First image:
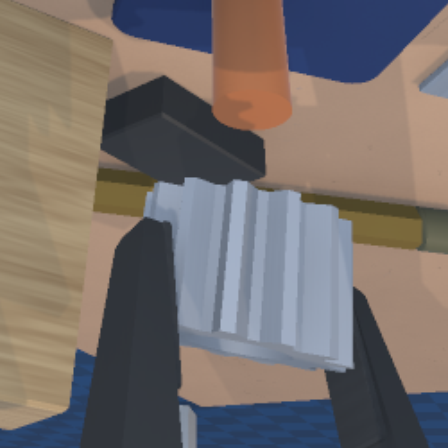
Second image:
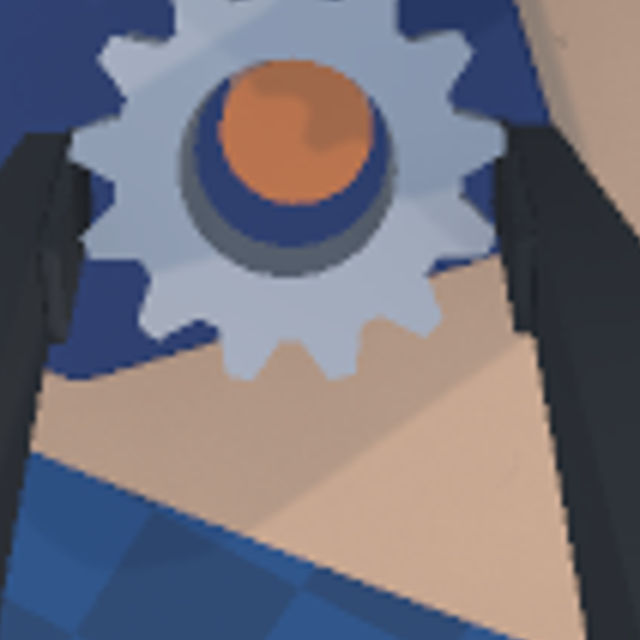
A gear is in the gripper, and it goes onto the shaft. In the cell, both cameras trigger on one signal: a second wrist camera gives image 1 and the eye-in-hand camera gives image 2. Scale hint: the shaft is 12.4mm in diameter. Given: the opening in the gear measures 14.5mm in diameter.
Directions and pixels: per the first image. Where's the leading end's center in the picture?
(247, 210)
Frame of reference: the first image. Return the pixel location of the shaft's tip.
(252, 110)
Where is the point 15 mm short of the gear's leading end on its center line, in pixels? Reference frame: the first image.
(237, 336)
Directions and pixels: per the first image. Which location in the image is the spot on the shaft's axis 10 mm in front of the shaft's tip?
(255, 175)
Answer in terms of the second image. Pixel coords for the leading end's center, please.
(291, 150)
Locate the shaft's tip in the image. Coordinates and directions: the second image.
(296, 131)
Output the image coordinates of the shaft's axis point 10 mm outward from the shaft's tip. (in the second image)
(294, 164)
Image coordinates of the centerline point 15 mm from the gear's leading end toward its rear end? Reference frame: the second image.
(287, 167)
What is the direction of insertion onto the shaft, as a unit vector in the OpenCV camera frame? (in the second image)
[-0.01, -0.27, 0.96]
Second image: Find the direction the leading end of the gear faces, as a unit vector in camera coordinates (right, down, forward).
[-0.02, -0.08, 1.00]
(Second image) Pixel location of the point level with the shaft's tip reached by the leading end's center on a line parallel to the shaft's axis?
(294, 104)
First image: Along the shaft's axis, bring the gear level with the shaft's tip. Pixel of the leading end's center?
(243, 116)
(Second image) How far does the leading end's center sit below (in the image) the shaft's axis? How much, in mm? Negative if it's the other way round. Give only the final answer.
-2.3
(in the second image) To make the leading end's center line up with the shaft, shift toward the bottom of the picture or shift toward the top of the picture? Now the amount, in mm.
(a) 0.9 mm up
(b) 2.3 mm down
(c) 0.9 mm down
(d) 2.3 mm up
b
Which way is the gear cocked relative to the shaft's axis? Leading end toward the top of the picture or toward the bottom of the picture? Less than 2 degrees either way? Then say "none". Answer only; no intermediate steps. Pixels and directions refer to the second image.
Down
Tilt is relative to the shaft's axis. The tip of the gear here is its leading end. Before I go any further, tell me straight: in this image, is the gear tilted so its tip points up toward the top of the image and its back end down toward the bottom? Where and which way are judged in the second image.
No
